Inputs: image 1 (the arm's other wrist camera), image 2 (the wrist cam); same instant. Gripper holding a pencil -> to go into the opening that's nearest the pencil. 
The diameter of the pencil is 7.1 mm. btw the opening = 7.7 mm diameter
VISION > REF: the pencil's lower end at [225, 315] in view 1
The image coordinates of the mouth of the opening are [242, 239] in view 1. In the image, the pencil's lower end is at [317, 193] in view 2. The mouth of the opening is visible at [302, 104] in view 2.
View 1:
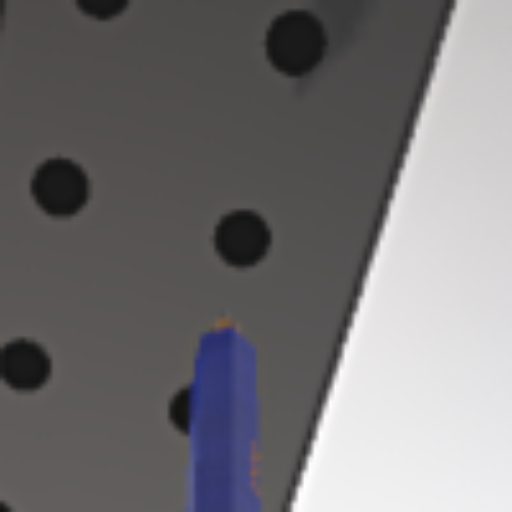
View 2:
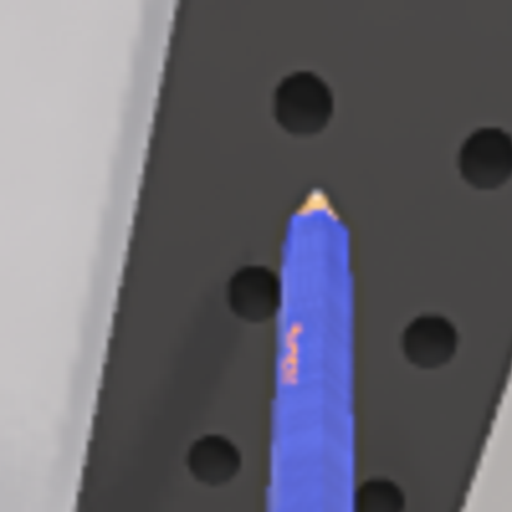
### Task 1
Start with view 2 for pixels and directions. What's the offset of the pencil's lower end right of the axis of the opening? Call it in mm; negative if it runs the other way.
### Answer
2.0

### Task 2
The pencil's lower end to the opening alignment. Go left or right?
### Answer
Left

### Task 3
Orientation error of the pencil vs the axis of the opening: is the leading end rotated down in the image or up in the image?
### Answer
Up

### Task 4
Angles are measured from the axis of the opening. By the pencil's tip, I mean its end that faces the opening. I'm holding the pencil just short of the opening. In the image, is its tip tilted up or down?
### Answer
Up

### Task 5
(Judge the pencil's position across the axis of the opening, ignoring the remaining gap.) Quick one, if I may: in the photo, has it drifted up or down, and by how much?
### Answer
Down, 1.5 mm

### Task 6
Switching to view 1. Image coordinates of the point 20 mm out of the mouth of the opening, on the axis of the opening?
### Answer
[242, 291]

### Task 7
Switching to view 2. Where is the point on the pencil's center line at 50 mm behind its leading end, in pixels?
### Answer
[313, 384]

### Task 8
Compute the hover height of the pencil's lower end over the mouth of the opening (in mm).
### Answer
32.5 mm

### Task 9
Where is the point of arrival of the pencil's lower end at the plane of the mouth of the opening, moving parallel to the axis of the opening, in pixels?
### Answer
[318, 117]

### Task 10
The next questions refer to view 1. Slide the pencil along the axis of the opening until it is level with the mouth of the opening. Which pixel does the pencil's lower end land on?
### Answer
[227, 227]
